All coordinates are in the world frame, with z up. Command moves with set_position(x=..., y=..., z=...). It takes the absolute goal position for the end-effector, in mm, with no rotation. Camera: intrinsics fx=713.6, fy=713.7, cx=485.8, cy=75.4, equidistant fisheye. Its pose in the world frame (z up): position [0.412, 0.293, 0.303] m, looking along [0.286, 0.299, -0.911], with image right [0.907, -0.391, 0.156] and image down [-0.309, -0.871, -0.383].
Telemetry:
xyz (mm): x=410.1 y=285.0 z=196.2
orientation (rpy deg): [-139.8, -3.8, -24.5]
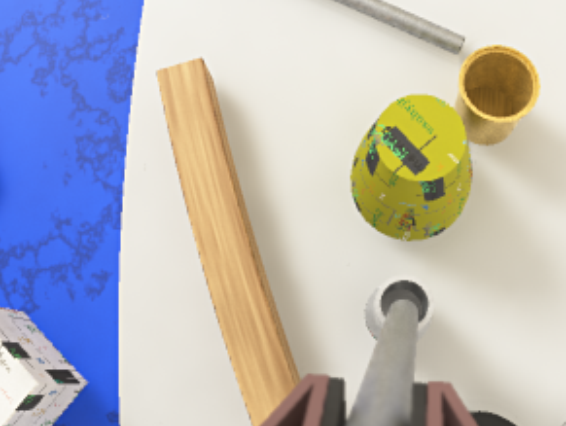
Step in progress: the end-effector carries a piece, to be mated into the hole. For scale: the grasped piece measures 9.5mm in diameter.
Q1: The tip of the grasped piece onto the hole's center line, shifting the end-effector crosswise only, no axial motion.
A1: set_position(x=411.9, y=288.0, z=196.2)
